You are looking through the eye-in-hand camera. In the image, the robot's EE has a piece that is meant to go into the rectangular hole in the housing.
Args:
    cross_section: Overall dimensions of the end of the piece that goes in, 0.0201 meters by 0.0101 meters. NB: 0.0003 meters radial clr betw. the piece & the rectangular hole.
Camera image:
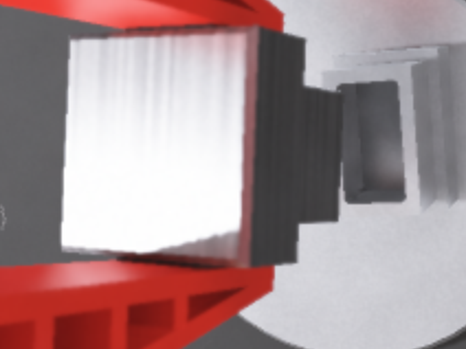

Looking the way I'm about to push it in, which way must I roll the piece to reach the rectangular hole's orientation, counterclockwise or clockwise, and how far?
Counterclockwise, 3°.
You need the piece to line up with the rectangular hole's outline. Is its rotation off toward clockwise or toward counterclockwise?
It's off toward clockwise.
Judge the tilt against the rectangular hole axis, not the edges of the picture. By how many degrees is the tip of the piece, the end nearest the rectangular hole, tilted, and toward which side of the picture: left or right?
12° to the right
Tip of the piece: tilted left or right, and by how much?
Right by 12°
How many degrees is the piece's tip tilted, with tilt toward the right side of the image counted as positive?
12°
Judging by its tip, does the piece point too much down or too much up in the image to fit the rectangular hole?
down
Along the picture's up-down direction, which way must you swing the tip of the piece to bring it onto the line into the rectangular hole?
Upward
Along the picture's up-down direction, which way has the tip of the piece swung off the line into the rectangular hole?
Downward
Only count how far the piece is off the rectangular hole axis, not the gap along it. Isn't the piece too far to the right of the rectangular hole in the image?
No
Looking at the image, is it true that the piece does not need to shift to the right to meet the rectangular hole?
No
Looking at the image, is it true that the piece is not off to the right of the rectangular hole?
Yes
